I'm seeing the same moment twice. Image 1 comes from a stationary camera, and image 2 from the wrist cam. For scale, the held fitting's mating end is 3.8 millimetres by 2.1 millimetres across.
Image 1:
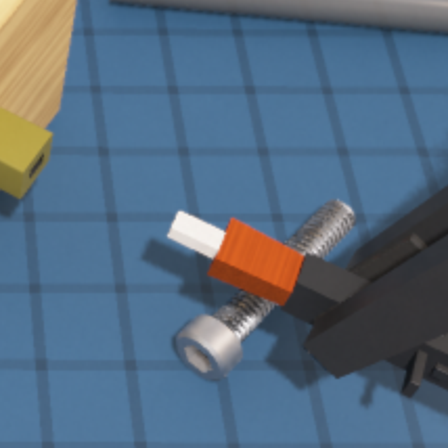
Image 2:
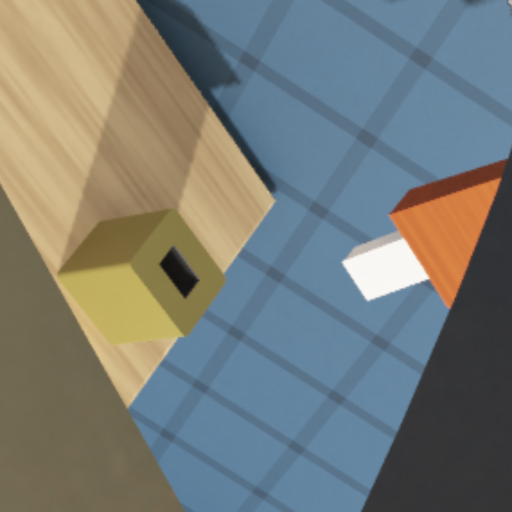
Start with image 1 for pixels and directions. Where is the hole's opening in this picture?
(36, 166)

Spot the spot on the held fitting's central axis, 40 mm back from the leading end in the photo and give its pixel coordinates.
(438, 349)

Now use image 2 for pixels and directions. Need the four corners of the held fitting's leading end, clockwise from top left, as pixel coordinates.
(353, 247), (378, 286), (366, 300), (341, 261)

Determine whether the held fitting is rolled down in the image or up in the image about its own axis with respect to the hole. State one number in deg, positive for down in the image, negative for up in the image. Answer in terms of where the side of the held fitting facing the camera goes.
-10

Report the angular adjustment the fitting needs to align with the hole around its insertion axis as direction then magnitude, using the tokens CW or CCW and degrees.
CCW 10

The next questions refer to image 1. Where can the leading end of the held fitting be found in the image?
(173, 223)

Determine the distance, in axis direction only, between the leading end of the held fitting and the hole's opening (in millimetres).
22.6 mm

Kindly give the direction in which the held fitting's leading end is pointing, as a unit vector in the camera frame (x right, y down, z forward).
[-0.89, -0.42, 0.20]

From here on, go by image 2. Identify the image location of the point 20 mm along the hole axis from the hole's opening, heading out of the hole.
(352, 246)

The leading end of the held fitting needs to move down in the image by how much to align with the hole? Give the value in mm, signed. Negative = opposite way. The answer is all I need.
-2.3

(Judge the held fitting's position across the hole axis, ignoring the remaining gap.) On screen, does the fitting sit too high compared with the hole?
No

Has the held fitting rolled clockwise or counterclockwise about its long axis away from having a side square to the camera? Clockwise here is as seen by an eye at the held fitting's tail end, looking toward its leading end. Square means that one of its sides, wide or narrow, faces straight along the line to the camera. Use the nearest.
Counterclockwise

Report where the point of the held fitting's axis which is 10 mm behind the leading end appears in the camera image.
(456, 238)

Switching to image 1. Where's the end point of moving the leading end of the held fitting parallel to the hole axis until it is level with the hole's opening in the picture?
(37, 154)

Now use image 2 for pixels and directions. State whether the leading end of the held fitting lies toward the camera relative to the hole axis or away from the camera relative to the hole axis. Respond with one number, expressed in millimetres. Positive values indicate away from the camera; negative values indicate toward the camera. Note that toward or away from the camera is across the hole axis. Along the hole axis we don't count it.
-2.5

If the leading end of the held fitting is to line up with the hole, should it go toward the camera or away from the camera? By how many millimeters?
Away, 2.5 mm

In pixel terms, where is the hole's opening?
(179, 271)

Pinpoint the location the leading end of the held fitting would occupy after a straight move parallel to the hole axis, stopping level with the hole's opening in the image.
(160, 301)

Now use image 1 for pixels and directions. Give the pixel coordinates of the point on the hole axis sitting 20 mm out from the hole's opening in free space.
(154, 227)

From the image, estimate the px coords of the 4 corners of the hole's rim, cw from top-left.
(43, 152), (42, 162), (29, 179), (30, 170)

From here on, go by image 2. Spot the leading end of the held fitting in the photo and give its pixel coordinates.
(360, 274)

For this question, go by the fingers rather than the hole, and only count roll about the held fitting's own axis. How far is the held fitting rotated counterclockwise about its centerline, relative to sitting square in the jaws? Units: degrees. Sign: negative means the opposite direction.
0

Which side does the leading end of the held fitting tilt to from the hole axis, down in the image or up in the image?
Down

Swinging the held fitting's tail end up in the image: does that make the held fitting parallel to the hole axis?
No

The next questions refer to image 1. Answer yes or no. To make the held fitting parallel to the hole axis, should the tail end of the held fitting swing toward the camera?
Yes

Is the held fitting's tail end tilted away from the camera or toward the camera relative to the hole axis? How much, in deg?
Away, 10°

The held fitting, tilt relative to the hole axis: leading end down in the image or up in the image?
Down

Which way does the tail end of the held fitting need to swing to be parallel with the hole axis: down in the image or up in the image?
Down
